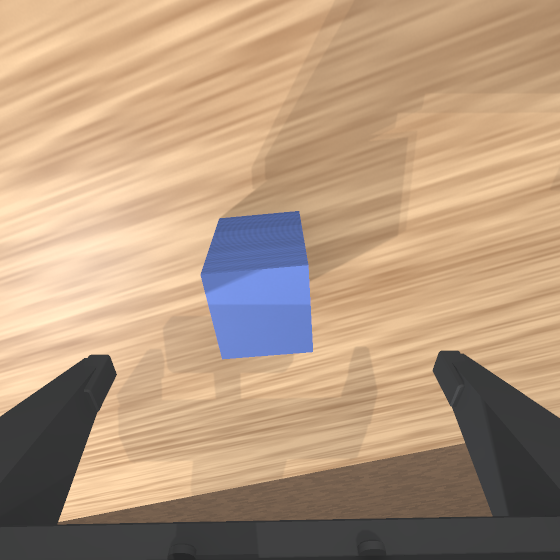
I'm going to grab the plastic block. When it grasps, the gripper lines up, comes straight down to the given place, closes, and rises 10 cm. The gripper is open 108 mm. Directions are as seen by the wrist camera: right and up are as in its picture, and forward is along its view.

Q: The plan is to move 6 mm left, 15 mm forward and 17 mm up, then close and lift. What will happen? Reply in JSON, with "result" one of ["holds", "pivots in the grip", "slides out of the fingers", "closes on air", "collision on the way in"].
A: {"result": "holds"}

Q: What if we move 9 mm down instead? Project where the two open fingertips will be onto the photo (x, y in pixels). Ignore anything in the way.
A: (114, 391) and (434, 386)

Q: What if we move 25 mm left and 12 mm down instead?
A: (39, 400) and (361, 396)

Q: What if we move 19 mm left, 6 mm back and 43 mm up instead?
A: (43, 234) and (382, 232)

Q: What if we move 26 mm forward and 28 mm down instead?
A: (144, 416) and (406, 413)

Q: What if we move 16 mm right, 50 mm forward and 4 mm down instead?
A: (197, 348) and (421, 345)

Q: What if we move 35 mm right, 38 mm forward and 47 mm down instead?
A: (234, 448) and (475, 444)
